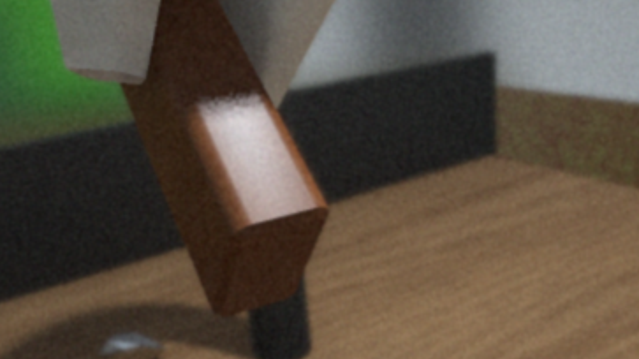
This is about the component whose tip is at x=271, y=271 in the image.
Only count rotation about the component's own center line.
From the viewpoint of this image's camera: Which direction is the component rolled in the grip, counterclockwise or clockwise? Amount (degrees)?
31 degrees counterclockwise
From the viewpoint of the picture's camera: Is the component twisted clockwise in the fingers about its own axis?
No
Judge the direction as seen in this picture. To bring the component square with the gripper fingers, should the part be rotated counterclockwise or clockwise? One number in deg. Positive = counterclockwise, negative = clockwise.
-31
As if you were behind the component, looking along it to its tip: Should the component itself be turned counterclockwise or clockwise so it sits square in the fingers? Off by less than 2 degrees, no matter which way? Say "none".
Counterclockwise
